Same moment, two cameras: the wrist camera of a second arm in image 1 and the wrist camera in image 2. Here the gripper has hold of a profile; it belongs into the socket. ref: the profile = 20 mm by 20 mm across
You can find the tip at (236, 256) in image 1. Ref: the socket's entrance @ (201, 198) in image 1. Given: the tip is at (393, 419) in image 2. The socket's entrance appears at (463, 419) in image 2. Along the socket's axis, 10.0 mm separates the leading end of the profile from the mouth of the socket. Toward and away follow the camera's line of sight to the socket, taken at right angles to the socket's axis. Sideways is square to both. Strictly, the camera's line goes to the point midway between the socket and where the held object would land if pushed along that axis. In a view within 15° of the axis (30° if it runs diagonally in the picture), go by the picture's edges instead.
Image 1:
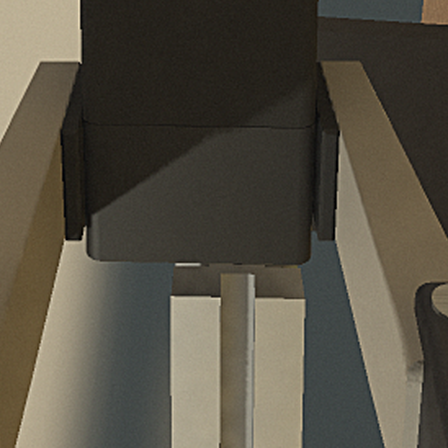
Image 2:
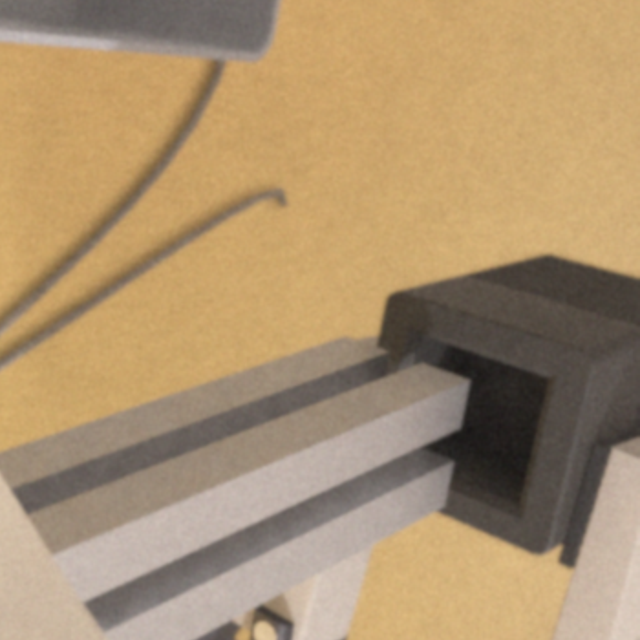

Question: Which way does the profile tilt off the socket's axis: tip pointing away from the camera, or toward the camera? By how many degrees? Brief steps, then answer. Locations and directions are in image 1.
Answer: Tip at (236, 256)
20 mm back along its center line: (235, 368)
If it were straight, that would be at (235, 365)
The difference has a component of 3.5 px toward the camera
At about 4.72 px/mm, that's 3.5 / 4.72 = 0.7 mm
Its back end leans asin(0.7 / 20) = 2° that way, so its tip points away from the camera
Answer: 2° away

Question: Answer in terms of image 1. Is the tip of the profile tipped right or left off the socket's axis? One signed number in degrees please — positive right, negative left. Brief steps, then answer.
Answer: Tip at (236, 256)
20 mm back along its center line: (235, 368)
If it were straight, that would be at (235, 365)
The difference has a component of 0.1 px right
At about 6.06 px/mm, that's 0.1 / 6.06 = 0.0 mm
Its back end leans asin(0.0 / 20) = 0° that way
Answer: 0

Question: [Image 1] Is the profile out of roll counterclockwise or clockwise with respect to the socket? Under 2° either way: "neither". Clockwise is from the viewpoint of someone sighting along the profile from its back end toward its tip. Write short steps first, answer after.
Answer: Across its tip, its midline runs from (175, 255) to (299, 257)
Matched to the socket, that would run from (175, 255) to (299, 257)
So it's rolled about 0°
Answer: neither
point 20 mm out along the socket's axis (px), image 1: (200, 310)
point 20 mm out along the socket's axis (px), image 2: (394, 446)
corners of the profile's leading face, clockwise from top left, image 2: (345, 336), (469, 380), (444, 506), (325, 455)
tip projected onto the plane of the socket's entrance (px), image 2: (427, 407)
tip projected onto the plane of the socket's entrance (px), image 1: (237, 200)

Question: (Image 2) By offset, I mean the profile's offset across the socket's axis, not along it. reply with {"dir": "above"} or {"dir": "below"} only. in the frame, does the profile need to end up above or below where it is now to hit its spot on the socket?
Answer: {"dir": "below"}
